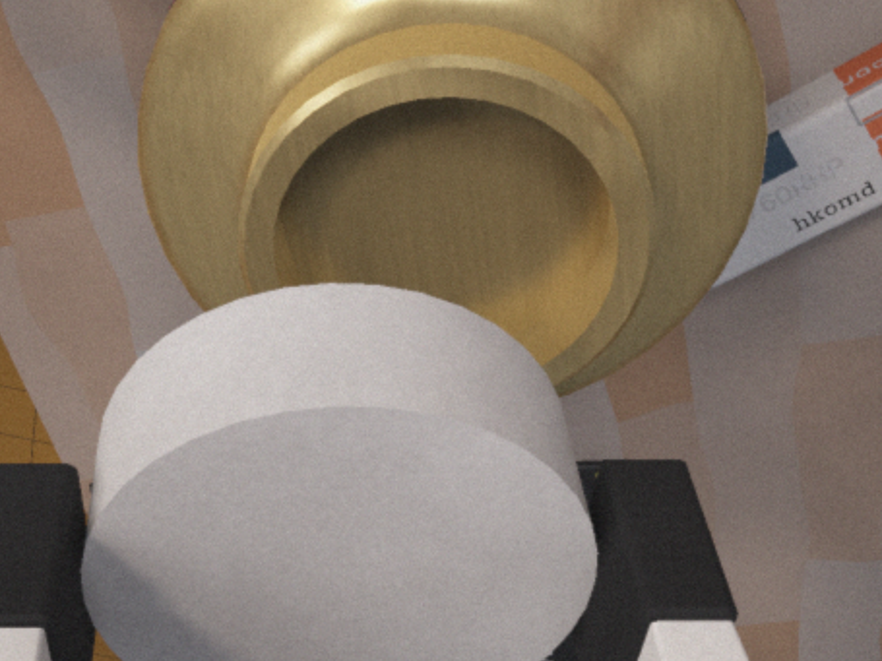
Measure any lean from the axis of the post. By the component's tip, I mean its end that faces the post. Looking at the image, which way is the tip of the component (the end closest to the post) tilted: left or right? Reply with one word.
left
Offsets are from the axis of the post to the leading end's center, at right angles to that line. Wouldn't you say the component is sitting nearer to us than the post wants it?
No
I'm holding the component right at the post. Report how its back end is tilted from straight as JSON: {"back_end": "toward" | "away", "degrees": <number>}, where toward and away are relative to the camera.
{"back_end": "away", "degrees": 6}
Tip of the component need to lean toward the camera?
No
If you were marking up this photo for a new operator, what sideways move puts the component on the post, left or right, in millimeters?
Right, 12.0 mm
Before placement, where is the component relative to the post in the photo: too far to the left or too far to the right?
It's too far to the left.
